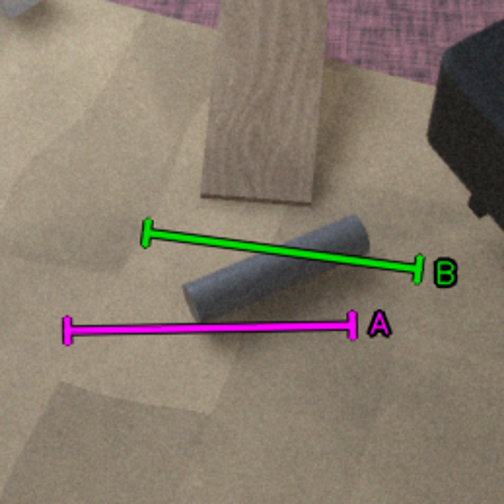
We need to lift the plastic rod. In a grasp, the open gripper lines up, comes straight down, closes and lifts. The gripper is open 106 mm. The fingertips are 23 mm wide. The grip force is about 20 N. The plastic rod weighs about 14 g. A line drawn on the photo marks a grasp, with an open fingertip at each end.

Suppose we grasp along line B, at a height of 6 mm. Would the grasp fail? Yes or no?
No
